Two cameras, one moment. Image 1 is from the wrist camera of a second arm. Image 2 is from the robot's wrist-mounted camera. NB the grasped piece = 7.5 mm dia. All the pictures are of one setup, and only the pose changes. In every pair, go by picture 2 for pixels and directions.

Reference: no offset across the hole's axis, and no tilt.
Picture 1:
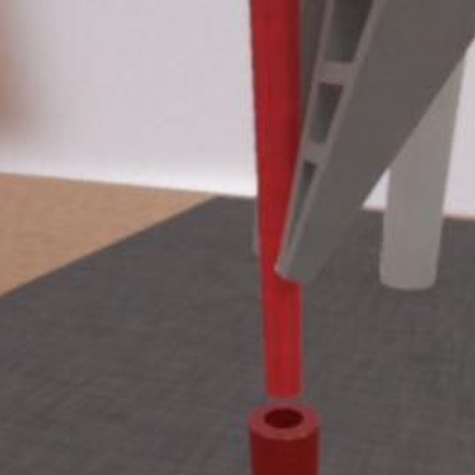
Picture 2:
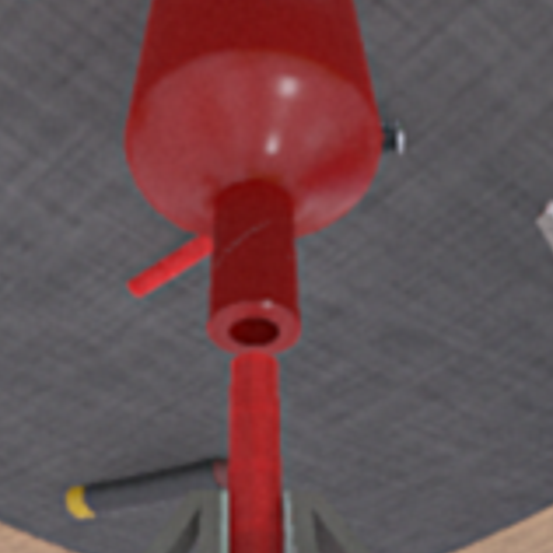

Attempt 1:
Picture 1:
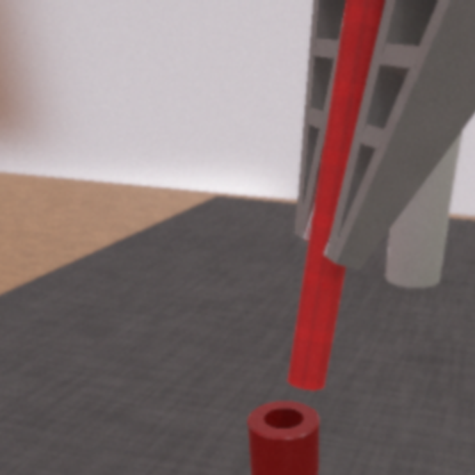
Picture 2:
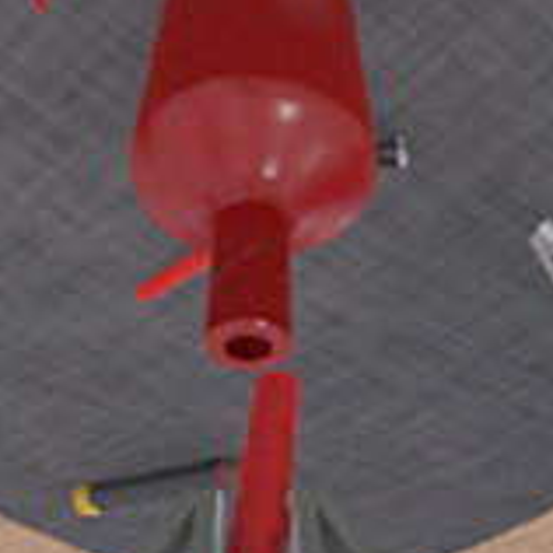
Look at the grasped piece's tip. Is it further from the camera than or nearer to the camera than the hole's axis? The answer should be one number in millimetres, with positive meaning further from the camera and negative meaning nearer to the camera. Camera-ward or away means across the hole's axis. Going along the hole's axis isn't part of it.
-3.0
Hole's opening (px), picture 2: (248, 348)
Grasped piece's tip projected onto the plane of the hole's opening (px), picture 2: (276, 338)
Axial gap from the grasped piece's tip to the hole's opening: 10.3 mm

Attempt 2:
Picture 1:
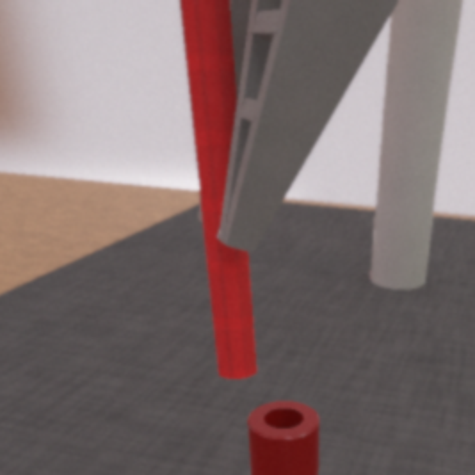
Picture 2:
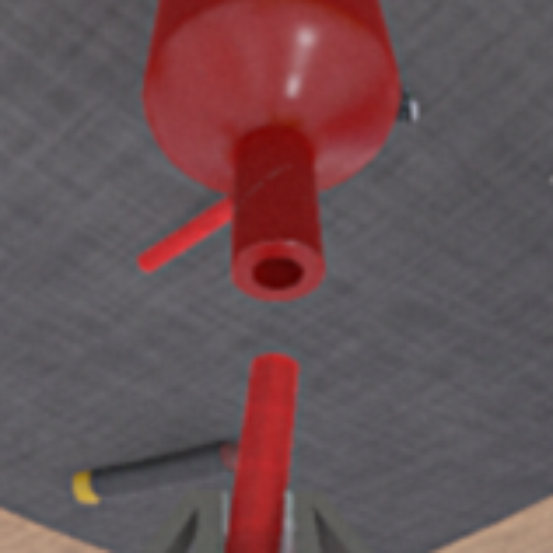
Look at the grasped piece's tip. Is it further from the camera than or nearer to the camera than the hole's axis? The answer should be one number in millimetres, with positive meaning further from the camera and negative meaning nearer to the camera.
9.3
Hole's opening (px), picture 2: (277, 273)
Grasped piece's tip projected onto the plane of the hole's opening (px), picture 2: (273, 308)
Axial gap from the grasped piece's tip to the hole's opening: 12.8 mm

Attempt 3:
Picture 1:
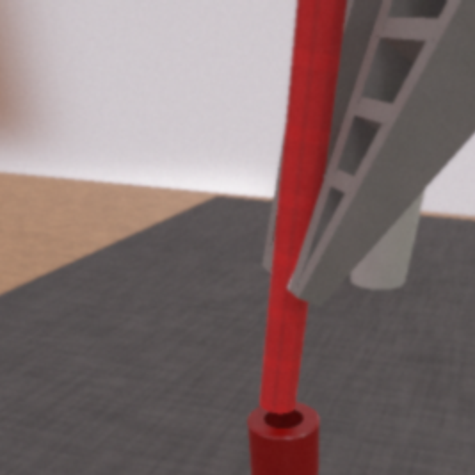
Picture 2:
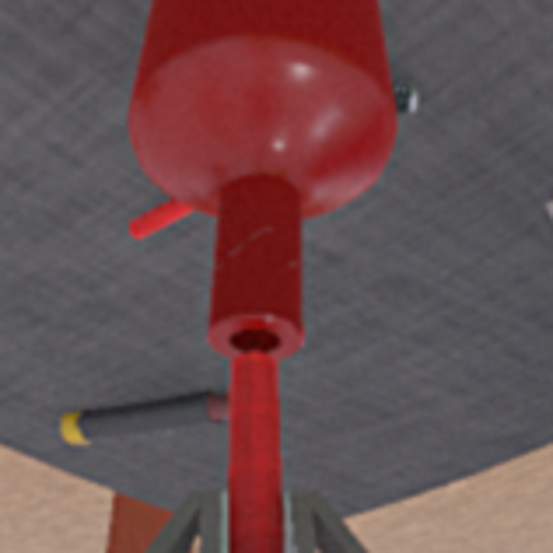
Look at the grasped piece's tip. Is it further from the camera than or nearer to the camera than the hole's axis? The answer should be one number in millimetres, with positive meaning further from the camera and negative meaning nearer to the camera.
1.4
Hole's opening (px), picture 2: (255, 341)
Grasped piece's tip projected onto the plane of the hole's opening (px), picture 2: (255, 345)
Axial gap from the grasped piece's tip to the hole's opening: 3.8 mm
